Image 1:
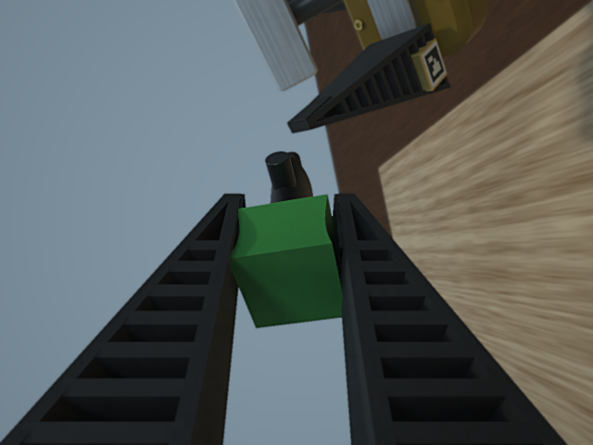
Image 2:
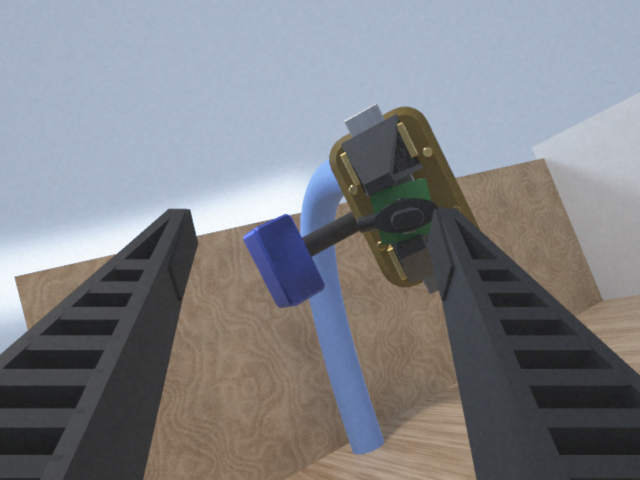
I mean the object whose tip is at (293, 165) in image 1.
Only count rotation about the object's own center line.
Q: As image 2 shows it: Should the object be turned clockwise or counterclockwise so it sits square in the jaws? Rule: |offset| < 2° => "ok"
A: counterclockwise
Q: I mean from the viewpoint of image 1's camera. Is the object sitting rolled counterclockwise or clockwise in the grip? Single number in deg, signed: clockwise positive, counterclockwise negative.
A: -11.7
